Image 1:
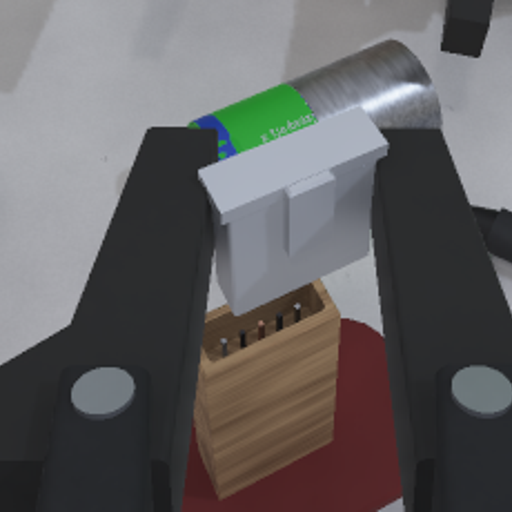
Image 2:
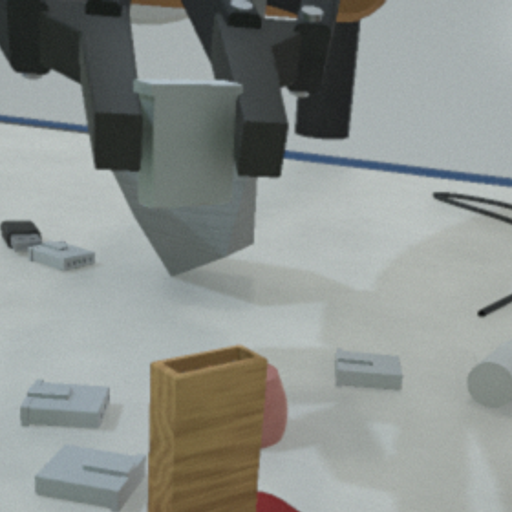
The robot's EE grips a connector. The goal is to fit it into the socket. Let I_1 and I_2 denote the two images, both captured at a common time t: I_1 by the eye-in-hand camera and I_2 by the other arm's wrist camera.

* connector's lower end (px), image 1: [294, 268]
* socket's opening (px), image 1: [260, 318]
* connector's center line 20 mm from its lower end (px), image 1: [294, 165]
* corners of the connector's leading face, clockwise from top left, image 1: [215, 280], [348, 221], [370, 256], [234, 318]
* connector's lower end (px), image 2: [185, 203]
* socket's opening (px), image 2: [210, 359]
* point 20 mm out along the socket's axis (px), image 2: [215, 259]
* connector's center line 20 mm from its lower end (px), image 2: [189, 90]
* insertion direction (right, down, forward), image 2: [-0.08, 0.89, 0.45]
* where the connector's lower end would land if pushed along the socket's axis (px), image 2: [180, 342]
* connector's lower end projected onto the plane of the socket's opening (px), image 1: [293, 379]
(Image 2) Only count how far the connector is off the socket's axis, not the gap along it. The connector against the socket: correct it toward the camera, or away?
toward the camera
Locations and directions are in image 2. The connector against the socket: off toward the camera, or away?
away
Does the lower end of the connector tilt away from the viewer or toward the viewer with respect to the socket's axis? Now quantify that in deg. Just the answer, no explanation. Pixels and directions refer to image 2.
0.0°
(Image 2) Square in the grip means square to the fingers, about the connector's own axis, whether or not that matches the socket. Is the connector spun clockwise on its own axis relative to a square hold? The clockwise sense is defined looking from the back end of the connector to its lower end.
no
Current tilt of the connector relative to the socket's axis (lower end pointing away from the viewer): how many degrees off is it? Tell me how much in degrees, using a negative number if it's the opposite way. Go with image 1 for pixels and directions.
0.0
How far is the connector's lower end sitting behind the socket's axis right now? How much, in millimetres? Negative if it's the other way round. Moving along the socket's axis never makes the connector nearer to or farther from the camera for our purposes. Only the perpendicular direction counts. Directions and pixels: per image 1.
-9
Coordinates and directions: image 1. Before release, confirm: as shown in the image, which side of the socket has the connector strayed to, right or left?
Right
